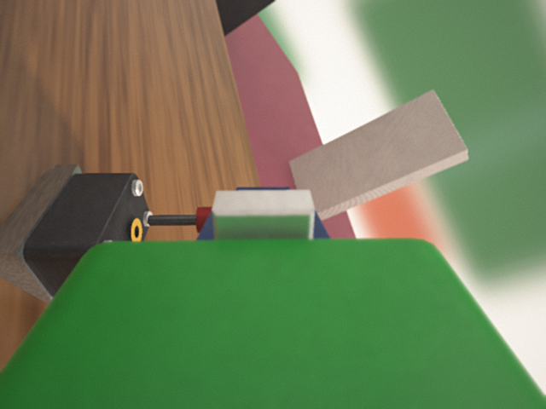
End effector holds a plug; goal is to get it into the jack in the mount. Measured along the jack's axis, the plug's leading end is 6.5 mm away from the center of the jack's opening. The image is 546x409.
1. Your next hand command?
Swing the plug's back end 2° toward the camera, pivoting on its tip. Shift the plug 0.41 cm down in the image and 0.58 cm away from the camera. Then guide it straight in.
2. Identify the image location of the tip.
(148, 220)
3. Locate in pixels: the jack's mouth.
(136, 231)
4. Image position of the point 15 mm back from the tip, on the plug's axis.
(189, 220)
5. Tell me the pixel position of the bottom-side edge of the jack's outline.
(136, 238)
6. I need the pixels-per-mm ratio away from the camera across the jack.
1.1
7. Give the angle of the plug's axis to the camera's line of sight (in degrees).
72°
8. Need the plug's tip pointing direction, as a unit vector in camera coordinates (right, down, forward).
[-1.00, 0.01, -0.02]
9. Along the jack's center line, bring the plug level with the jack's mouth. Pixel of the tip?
(130, 220)
